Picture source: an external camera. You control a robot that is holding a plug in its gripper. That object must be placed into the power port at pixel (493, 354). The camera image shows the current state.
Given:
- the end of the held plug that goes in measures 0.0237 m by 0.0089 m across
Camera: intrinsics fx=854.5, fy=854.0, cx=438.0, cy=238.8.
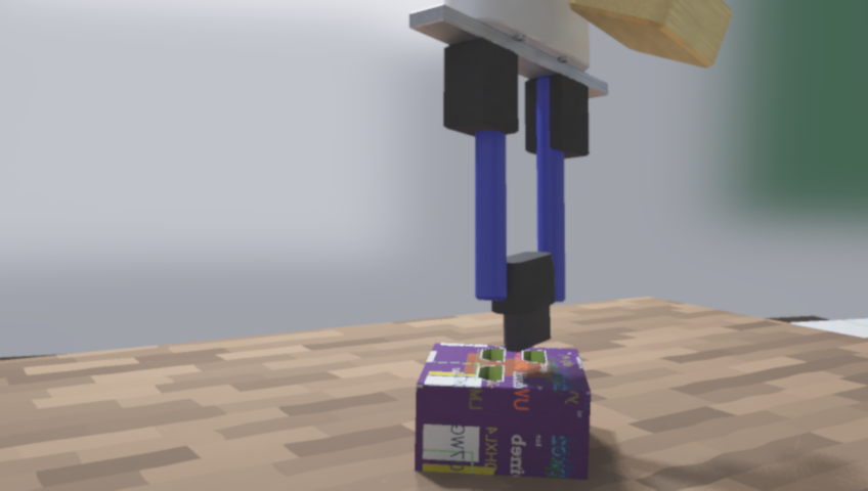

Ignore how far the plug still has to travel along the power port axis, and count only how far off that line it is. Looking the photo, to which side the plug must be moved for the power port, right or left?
Left

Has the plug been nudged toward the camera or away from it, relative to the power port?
Toward it

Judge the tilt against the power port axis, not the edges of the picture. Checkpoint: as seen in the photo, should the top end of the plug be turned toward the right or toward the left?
right

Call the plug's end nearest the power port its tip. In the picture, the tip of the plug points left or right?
right

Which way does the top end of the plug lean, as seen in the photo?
Left

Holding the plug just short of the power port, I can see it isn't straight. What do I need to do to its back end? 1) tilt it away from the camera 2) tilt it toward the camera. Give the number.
1

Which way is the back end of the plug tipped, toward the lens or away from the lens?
Toward the lens

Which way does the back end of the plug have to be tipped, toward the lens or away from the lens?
Away from the lens
